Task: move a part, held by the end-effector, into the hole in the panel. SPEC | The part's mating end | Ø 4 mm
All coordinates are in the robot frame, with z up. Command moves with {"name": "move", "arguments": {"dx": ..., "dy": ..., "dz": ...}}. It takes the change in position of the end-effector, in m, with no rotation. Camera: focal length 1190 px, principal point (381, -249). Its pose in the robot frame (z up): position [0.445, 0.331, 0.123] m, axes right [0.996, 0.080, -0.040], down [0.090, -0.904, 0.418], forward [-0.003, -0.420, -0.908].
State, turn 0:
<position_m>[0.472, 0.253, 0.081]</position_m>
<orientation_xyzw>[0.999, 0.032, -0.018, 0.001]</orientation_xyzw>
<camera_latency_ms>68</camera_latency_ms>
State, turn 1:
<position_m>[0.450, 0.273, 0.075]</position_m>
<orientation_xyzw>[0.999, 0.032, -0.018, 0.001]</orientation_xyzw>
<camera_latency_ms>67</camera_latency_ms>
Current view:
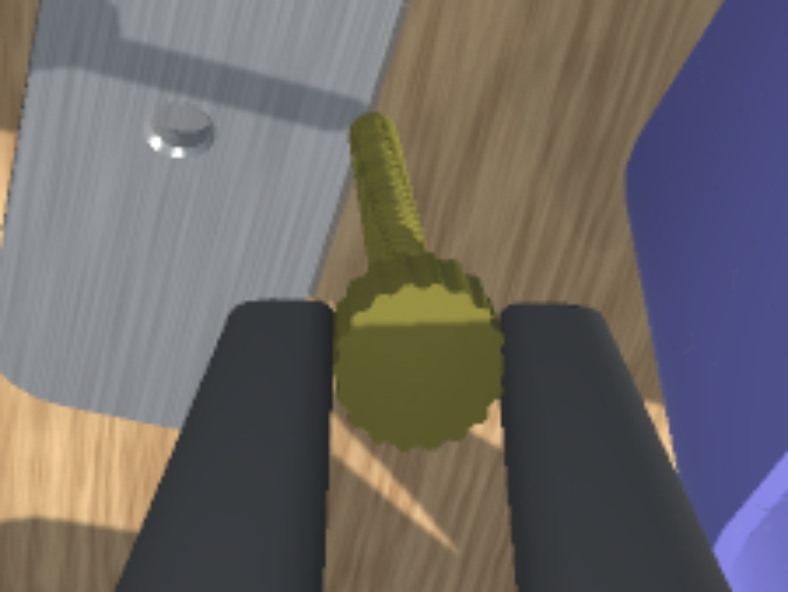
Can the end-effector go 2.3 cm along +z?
{"name": "move", "arguments": {"dx": 0.000, "dy": 0.000, "dz": 0.023}}

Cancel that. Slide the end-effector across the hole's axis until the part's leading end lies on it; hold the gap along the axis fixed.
{"name": "move", "arguments": {"dx": -0.016, "dy": -0.004, "dz": 0.000}}

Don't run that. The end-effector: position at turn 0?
[0.472, 0.253, 0.081]
